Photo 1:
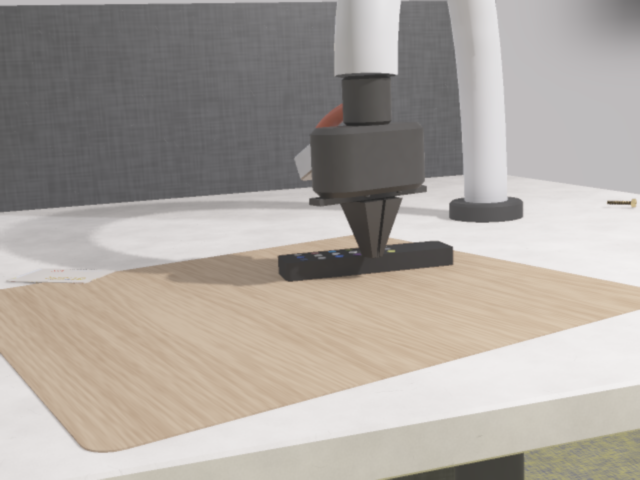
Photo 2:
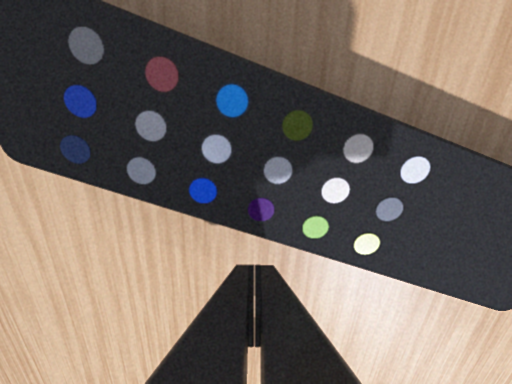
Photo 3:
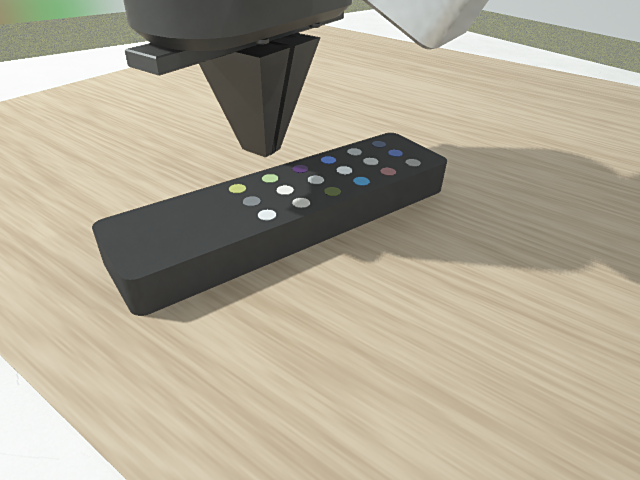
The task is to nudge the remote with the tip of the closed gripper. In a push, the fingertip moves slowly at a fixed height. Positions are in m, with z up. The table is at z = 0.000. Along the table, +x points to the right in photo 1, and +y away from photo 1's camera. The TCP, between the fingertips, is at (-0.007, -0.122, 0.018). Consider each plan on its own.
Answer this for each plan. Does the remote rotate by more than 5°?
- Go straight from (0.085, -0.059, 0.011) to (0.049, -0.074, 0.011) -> No
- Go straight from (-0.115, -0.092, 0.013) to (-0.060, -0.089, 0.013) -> No
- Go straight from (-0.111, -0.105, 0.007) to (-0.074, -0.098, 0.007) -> No
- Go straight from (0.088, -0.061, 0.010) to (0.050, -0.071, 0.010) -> No
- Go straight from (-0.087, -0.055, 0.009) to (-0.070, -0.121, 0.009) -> Yes
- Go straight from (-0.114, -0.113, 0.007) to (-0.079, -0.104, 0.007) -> No
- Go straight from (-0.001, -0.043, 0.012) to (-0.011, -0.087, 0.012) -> No
